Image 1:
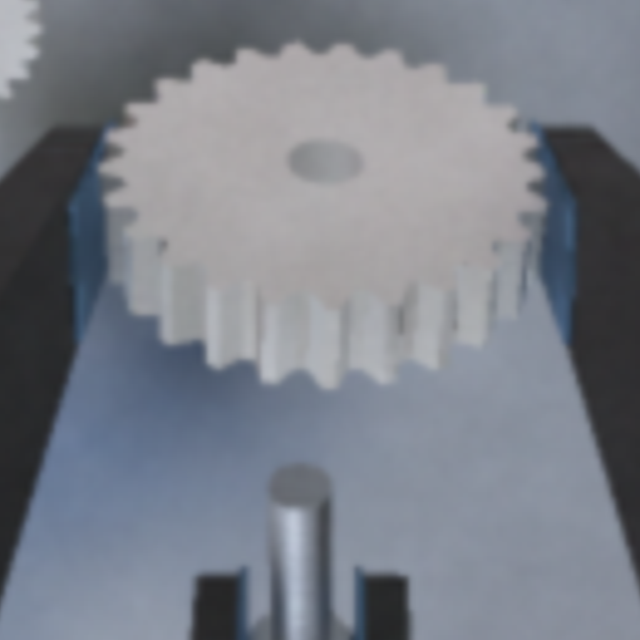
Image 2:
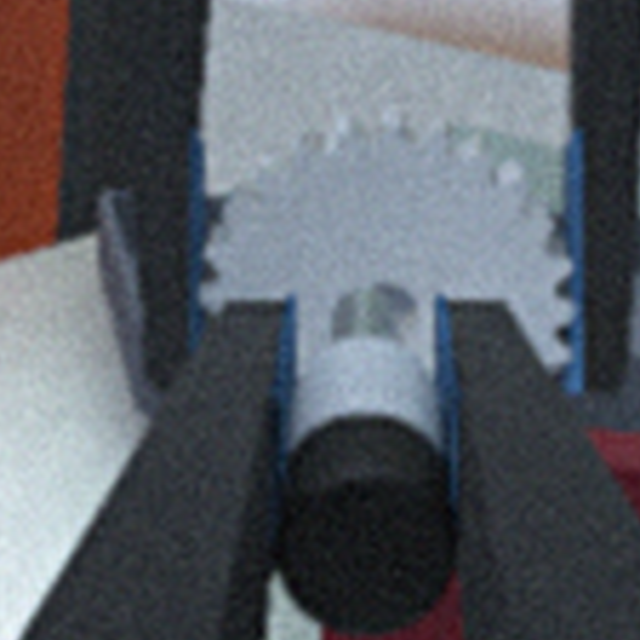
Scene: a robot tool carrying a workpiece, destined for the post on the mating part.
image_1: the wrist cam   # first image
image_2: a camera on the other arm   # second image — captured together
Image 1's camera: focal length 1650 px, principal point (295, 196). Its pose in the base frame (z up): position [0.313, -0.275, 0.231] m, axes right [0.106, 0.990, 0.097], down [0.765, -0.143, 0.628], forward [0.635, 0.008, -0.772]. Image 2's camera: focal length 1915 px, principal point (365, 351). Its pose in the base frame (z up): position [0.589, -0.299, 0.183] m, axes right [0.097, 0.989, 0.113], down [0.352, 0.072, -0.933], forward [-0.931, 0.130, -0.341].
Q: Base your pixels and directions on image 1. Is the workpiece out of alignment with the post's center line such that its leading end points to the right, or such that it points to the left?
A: left
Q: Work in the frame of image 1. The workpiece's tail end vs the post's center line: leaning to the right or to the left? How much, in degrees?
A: right, 2°
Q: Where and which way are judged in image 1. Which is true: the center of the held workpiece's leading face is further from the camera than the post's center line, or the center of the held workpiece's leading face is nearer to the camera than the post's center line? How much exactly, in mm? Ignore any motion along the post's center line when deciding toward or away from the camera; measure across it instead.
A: further, 6 mm
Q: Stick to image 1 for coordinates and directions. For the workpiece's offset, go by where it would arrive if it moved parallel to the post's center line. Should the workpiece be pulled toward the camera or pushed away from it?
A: pulled
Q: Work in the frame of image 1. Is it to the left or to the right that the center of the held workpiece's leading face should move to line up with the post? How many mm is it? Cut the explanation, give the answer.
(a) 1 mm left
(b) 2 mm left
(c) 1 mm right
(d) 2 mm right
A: b
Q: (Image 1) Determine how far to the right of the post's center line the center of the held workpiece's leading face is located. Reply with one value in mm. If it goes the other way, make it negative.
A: 2
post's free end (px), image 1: (299, 486)
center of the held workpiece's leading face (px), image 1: (321, 236)
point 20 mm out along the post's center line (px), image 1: (298, 323)
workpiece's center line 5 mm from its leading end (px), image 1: (323, 191)
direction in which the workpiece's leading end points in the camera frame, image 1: [-0.03, 0.80, 0.60]
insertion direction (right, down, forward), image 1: [0.01, 0.81, 0.59]
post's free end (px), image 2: (365, 321)
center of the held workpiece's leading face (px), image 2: (385, 314)
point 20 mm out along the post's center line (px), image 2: (365, 264)
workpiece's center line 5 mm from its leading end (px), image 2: (386, 300)
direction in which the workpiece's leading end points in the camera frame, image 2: [-0.03, 0.31, -0.95]
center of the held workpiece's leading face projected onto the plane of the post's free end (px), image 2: (388, 391)
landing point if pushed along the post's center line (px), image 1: (321, 438)
